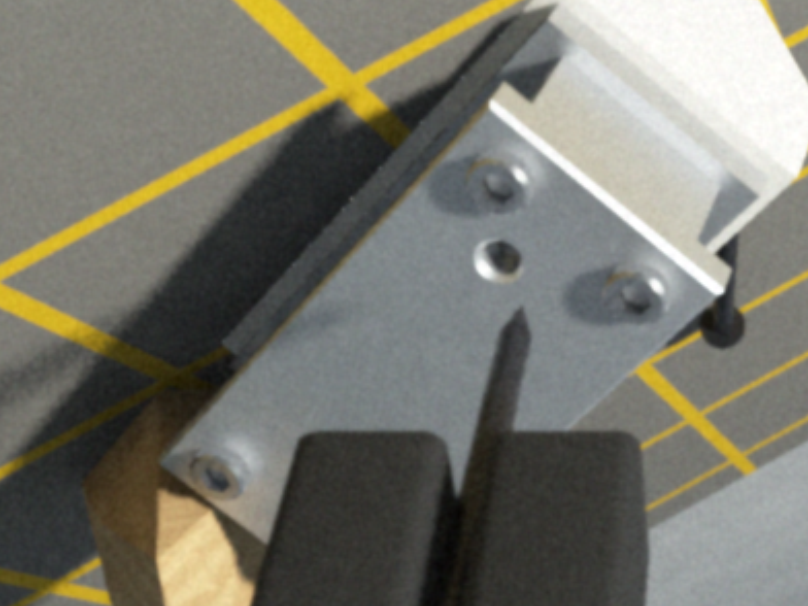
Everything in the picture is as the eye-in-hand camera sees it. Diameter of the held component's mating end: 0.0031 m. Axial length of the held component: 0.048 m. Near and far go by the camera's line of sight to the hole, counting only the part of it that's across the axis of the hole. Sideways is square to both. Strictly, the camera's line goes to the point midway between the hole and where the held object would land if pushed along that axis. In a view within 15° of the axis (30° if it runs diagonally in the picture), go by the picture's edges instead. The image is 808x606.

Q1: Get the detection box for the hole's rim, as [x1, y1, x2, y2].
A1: [479, 244, 518, 278]
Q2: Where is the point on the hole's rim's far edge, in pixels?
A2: (491, 275)
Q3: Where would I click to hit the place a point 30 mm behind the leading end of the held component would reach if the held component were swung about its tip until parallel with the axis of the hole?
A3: (386, 551)
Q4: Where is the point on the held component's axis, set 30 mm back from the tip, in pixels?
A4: (464, 556)
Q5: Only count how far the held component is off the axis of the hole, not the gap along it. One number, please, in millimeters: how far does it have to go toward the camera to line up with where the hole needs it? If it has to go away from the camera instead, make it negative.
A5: -2.7 mm
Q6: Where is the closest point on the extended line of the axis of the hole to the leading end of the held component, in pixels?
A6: (471, 307)
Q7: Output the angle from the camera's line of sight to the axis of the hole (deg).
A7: 40.0 deg
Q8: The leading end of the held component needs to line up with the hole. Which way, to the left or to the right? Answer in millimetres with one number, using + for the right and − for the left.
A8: -3.8
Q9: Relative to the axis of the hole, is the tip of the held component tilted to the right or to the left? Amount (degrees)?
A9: Left, 9.6 deg
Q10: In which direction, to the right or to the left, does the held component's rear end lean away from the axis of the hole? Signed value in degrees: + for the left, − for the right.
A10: -9.6
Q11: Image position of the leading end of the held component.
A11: (521, 308)
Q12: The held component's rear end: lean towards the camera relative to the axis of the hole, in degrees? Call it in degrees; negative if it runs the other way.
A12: 5.4
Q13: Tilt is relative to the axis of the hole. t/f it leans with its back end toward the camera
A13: true
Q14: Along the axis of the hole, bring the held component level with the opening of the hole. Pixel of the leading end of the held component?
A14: (547, 261)
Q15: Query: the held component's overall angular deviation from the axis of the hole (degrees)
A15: 11.0 deg
